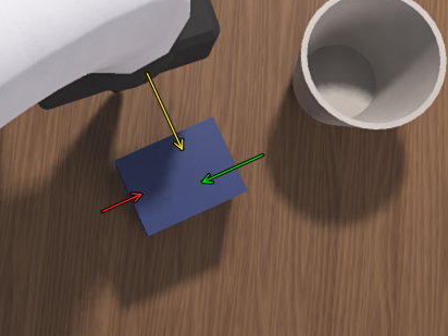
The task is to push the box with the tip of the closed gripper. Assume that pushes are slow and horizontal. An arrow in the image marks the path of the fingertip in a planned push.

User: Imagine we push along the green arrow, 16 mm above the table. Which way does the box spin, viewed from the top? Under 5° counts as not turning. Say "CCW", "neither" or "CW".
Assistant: CW
